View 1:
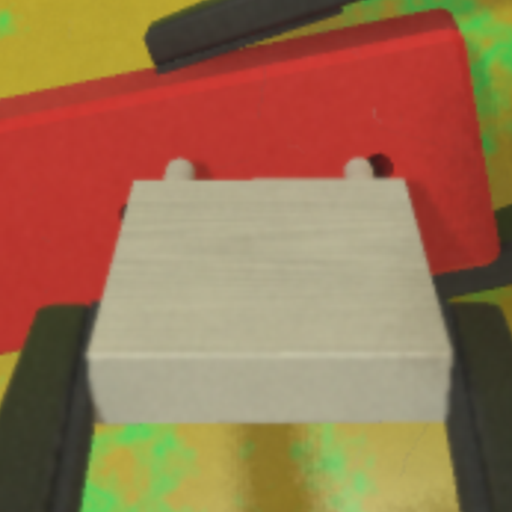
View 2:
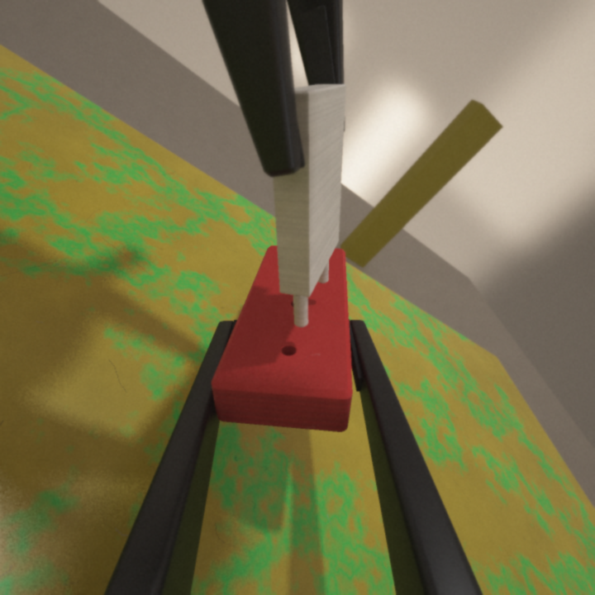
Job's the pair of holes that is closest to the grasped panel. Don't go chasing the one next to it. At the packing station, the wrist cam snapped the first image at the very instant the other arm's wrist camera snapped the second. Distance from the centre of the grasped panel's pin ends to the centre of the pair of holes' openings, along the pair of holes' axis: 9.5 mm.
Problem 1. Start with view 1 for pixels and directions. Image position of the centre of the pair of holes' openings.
(295, 184)
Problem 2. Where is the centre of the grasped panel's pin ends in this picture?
(269, 170)
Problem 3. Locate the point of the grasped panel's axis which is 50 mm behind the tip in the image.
(269, 317)
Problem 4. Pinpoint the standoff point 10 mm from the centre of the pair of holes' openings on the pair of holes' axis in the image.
(295, 206)
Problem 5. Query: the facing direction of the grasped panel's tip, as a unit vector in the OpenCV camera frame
[-0.01, -0.40, 0.92]
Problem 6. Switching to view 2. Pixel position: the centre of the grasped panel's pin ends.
(312, 300)
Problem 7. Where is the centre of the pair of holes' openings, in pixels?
(293, 324)
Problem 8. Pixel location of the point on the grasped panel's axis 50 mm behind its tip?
(313, 157)
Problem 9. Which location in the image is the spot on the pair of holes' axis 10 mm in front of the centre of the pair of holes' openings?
(293, 302)
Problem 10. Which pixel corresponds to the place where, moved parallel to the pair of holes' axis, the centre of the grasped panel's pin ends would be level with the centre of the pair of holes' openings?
(312, 321)
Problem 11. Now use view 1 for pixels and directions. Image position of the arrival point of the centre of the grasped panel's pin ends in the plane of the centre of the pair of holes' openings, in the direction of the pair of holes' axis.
(270, 151)
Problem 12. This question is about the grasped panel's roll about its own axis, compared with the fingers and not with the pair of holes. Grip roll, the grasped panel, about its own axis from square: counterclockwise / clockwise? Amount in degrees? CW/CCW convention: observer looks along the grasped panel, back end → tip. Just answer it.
0 degrees
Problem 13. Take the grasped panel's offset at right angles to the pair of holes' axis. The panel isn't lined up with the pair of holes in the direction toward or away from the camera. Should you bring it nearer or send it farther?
Farther
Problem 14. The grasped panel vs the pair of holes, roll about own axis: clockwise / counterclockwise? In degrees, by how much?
Clockwise, 12 degrees
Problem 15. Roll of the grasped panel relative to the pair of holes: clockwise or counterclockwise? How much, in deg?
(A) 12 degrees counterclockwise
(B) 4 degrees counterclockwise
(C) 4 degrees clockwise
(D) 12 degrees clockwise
D
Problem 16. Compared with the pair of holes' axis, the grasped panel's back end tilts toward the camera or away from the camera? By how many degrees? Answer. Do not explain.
Away, 1 degree
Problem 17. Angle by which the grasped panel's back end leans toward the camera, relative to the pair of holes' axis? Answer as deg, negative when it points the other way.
-1
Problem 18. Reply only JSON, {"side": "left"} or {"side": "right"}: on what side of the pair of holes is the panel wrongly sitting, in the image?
{"side": "left"}
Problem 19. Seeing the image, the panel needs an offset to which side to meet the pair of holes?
The right
